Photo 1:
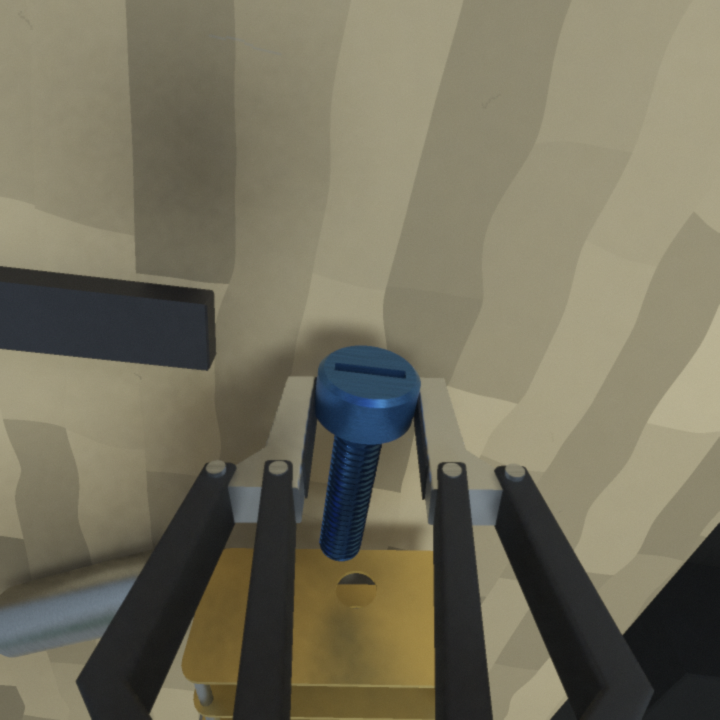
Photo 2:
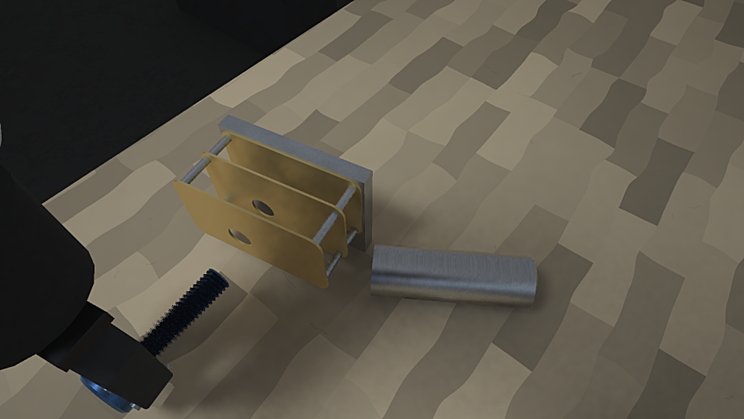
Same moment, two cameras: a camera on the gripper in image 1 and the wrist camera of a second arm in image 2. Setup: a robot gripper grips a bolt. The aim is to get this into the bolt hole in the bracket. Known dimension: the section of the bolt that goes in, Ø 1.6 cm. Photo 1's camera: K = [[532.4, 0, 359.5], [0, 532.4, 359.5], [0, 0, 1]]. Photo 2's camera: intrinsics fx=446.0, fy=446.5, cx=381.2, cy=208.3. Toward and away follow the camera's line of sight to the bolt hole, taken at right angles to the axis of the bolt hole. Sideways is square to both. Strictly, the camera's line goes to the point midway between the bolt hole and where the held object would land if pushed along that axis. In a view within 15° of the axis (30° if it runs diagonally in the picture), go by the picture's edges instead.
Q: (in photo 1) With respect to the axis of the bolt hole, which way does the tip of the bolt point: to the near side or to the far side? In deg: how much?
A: 0.4 degrees to the far side

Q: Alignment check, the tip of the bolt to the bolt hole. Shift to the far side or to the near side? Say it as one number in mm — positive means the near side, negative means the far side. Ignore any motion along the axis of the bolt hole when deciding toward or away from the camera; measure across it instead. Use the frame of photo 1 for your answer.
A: 0

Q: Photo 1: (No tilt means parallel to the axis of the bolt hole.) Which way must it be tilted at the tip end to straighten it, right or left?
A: right

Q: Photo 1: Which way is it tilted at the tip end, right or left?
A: left

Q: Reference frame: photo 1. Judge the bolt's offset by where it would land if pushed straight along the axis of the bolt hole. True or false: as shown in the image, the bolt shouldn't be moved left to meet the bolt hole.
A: True

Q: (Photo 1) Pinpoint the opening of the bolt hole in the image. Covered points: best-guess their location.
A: (356, 589)

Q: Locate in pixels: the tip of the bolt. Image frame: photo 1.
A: (339, 544)

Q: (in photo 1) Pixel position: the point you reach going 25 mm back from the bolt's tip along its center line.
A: (348, 498)

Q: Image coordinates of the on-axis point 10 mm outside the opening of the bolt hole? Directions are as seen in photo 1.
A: (356, 573)

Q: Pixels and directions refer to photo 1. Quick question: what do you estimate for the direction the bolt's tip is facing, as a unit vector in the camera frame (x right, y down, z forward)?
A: [-0.13, 0.83, 0.55]

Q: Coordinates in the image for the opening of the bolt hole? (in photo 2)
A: (239, 237)

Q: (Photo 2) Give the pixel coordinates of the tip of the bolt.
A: (219, 277)

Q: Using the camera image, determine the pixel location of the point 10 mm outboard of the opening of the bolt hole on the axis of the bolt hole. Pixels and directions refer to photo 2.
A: (229, 250)

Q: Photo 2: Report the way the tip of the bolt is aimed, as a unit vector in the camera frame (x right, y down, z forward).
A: [0.55, -0.67, 0.50]

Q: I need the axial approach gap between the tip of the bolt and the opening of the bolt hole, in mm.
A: 27

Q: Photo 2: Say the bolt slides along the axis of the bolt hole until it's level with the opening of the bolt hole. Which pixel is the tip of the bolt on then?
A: (247, 241)

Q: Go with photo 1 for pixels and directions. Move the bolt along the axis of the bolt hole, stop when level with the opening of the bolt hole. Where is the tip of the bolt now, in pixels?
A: (341, 588)
